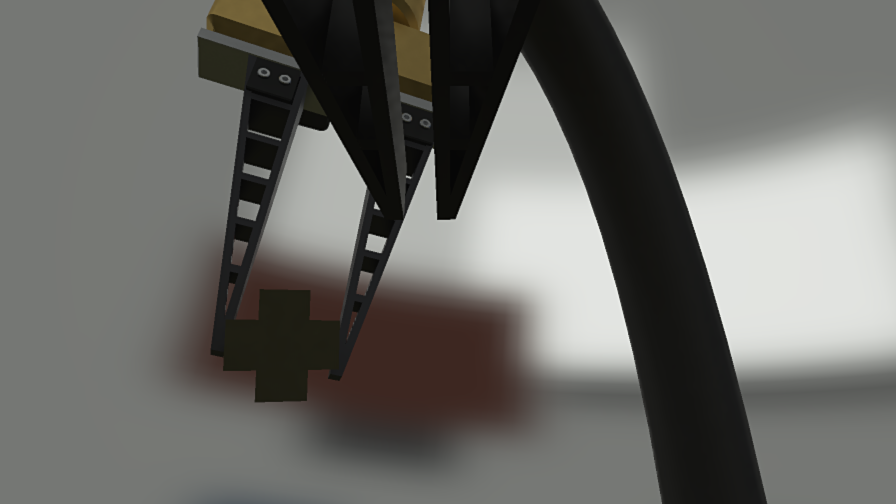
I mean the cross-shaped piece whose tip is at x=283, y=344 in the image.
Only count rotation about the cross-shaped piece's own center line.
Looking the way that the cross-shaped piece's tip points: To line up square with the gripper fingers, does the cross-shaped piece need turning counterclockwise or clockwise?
counterclockwise
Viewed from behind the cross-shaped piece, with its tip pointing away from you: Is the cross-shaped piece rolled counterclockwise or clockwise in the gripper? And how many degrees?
clockwise, 12.4°
